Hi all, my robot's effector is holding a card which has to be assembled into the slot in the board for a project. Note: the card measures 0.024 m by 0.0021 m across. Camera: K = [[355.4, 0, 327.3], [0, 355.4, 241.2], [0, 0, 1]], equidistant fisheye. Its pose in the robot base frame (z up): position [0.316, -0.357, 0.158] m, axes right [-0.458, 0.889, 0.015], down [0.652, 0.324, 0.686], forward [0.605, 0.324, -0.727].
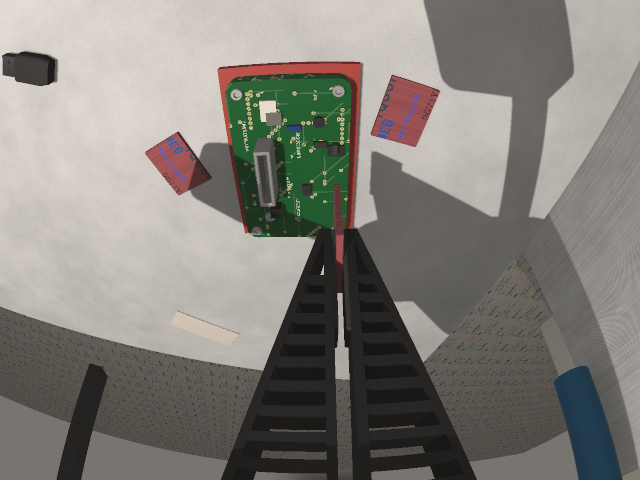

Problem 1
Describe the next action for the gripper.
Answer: Swing the card's tail end 5° further from the camera, pivoting on its leading end. Move the card 30.5 mm to the left and 6.3 mm further from the camera. Then slide it straight in.

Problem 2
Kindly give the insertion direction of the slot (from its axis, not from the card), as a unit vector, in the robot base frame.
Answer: [0.00, 0.00, -1.00]

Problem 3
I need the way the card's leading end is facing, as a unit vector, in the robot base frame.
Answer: [0.08, 0.05, -1.00]

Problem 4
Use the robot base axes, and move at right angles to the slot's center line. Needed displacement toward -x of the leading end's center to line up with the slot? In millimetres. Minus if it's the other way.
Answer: -16.4

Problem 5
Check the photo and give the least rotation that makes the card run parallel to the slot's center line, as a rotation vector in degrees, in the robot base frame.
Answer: [-3, 5, 0]
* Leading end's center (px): [336, 210]
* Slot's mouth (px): [264, 181]
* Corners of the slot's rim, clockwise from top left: [257, 156], [265, 156], [271, 203], [263, 204]
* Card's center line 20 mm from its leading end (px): [338, 243]
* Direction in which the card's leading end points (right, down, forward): [-0.01, -0.62, 0.79]
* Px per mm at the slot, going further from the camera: 1.9
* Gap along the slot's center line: 25.1 mm
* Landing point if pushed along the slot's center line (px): [334, 175]
